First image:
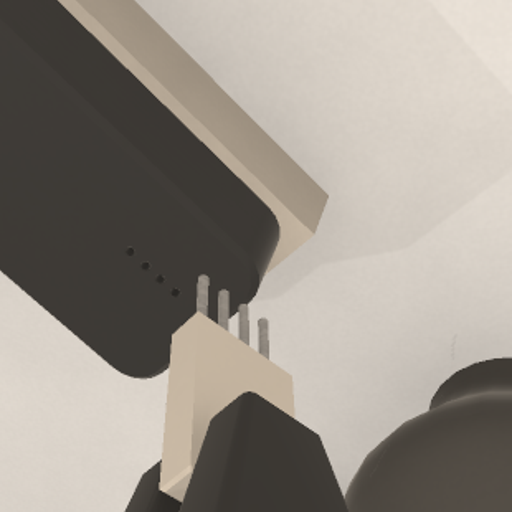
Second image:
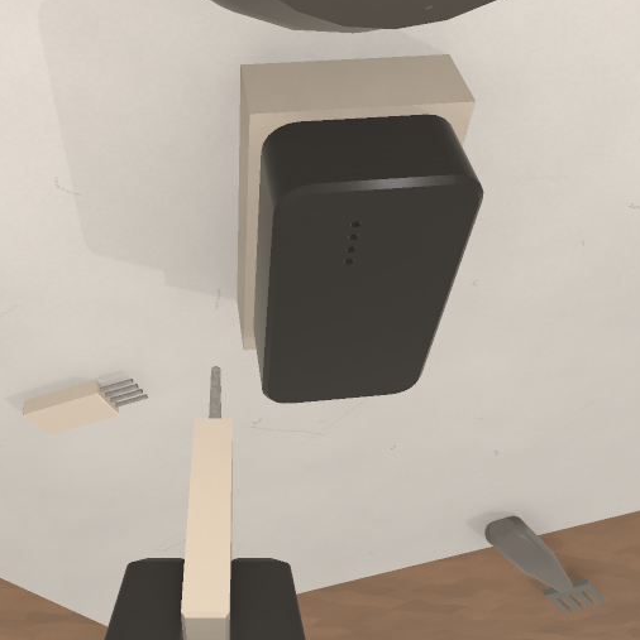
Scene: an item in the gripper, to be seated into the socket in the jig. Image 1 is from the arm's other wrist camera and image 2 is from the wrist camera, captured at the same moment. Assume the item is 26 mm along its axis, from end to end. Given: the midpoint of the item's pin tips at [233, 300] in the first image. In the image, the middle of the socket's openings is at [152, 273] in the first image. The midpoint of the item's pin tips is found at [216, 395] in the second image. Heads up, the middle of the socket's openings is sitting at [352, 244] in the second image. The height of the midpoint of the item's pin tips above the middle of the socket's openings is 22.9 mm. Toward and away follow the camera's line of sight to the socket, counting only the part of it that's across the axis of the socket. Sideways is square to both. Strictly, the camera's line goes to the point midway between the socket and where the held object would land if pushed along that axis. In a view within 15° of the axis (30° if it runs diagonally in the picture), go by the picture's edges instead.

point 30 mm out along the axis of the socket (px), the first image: [59, 423]
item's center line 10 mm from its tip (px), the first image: [233, 370]
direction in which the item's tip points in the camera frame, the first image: [-0.01, -0.66, 0.75]
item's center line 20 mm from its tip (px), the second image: [209, 577]
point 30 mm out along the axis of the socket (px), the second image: [413, 455]
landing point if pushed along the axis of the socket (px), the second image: [202, 237]
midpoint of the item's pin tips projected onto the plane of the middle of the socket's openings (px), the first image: [282, 195]
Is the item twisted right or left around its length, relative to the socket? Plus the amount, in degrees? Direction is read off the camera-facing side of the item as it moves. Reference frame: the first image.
0 degrees
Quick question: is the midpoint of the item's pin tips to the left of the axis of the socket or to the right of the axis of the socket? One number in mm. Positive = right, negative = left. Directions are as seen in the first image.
9.1
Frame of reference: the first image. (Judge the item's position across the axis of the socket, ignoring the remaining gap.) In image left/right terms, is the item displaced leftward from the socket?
No
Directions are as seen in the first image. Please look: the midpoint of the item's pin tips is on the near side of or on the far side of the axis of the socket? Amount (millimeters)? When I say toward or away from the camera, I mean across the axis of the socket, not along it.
near side, 18.6 mm
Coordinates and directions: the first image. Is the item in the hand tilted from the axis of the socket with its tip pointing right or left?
left
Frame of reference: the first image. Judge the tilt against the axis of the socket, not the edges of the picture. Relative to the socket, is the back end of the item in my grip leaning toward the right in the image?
Yes
